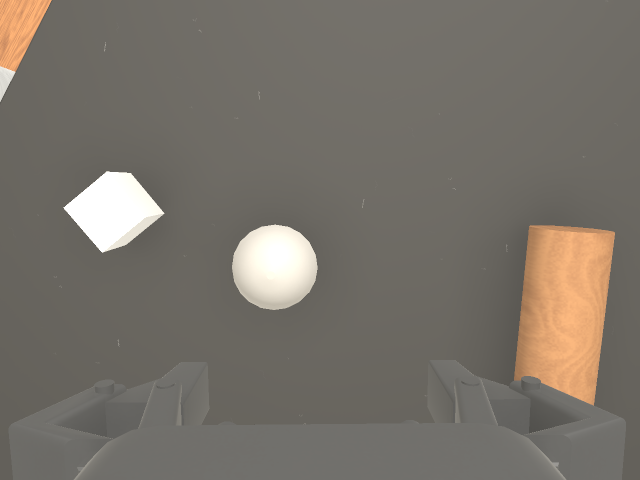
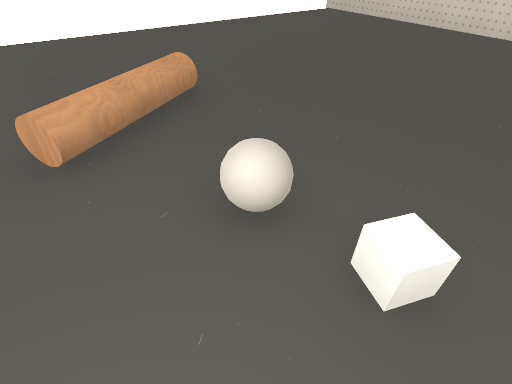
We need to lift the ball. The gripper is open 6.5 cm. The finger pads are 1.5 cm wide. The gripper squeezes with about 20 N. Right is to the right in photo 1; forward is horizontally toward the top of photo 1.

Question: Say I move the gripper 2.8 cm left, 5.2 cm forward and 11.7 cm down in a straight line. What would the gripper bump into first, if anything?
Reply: Nothing
